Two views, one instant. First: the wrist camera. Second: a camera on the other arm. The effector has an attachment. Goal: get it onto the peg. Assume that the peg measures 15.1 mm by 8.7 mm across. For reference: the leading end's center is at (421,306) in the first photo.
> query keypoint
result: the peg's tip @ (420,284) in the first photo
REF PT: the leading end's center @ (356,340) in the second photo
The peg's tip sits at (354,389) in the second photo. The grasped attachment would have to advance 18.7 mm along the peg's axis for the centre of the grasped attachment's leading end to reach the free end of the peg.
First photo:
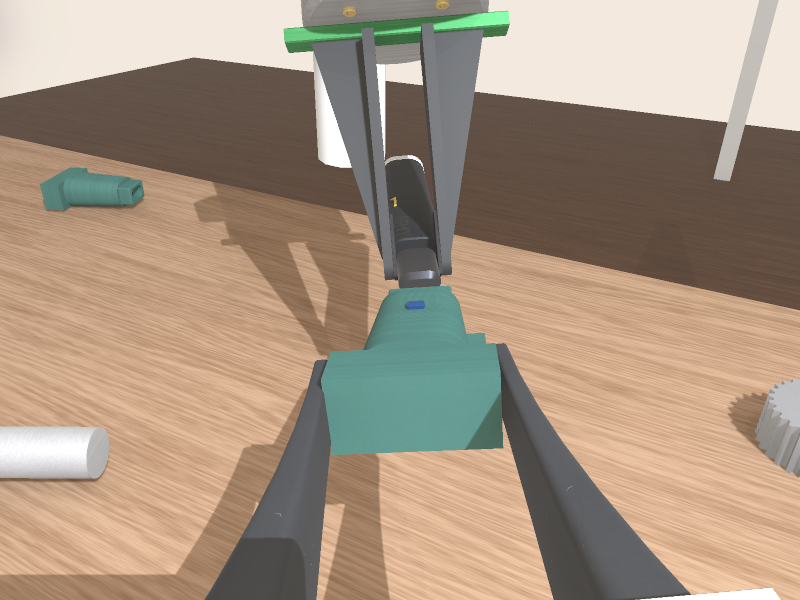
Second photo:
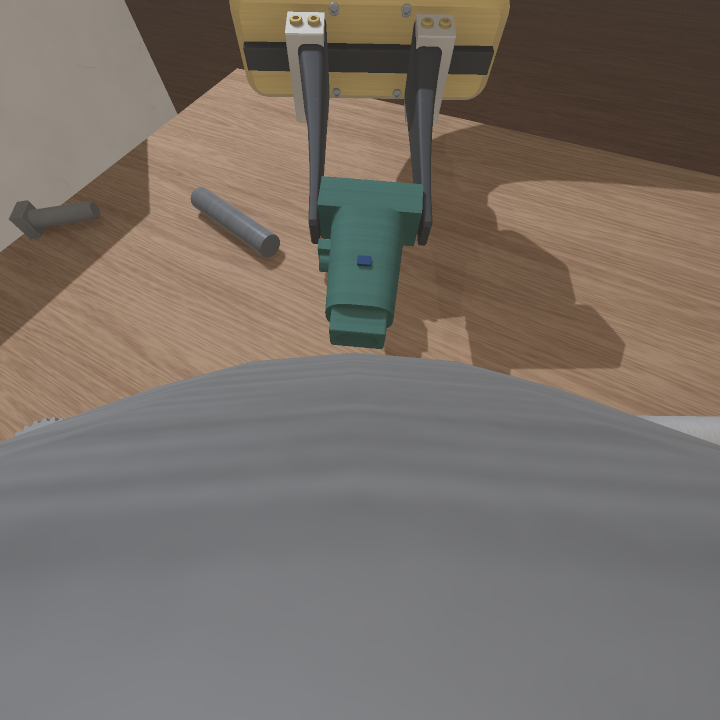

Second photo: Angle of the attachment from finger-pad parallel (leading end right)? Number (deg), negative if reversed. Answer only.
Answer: -4.9
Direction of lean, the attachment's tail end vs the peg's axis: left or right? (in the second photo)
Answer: right
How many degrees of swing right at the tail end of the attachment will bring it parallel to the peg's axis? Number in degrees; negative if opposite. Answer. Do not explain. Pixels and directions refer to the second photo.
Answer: -5.4
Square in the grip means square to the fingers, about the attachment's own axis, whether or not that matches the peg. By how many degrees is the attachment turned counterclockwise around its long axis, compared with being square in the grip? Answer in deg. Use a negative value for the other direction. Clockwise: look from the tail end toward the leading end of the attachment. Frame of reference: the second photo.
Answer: -0.1
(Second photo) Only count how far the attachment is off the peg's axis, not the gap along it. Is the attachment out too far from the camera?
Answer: No
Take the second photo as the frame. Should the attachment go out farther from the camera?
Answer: Yes
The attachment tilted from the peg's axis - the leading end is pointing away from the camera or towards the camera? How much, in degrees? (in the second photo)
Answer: 7.4° away
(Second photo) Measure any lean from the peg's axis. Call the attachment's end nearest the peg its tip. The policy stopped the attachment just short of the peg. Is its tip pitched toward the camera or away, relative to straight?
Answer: Its tip is pitched away from the camera.
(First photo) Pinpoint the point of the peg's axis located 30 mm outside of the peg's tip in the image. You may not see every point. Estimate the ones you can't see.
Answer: (427,329)
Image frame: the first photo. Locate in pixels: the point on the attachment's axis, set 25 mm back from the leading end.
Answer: (418,339)
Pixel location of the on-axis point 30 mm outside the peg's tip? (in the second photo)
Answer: (354,317)
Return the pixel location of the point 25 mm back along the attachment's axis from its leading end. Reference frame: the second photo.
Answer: (362,280)
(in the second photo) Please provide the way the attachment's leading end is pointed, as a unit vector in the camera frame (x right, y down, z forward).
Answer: [-0.09, 0.93, -0.34]
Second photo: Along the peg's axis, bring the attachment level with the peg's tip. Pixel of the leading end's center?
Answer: (357,387)
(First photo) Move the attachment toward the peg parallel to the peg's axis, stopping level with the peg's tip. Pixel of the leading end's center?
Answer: (417,280)
